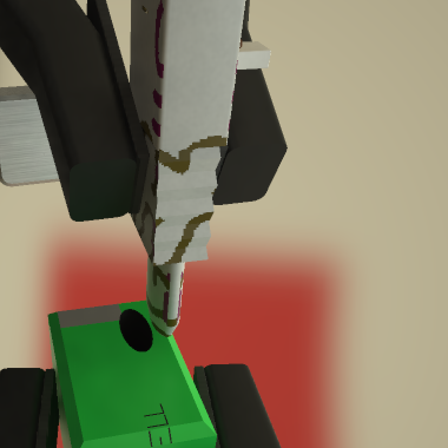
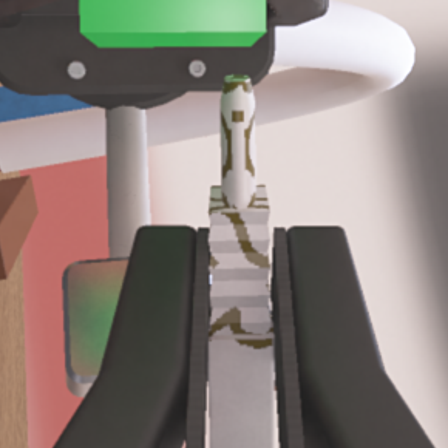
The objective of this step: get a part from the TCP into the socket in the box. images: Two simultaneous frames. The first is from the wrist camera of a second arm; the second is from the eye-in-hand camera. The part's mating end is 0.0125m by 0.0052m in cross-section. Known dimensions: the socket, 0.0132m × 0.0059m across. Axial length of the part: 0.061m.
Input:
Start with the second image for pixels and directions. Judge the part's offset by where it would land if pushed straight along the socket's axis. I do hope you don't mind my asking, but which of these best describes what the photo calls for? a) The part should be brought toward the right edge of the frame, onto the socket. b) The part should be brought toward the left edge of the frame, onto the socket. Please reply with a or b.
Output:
b
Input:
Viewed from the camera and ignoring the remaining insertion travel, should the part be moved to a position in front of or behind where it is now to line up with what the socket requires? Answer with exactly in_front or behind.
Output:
in_front
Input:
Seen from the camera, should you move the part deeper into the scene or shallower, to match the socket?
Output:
Shallower
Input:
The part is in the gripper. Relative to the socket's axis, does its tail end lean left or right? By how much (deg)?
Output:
0°
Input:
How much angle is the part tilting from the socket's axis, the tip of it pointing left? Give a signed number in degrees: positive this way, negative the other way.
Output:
0
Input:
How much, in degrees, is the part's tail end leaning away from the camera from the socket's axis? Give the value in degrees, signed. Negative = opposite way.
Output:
2
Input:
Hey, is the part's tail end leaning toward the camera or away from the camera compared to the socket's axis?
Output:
away
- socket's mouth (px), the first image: [135, 329]
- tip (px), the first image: [161, 320]
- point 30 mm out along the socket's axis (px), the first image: [138, 187]
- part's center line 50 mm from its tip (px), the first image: [181, 27]
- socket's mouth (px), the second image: [210, 44]
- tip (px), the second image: [237, 78]
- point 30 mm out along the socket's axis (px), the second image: [214, 250]
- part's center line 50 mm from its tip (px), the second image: [240, 390]
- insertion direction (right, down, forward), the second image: [-0.01, -0.99, -0.15]
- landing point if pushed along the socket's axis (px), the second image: [236, 43]
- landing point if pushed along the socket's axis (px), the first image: [160, 342]
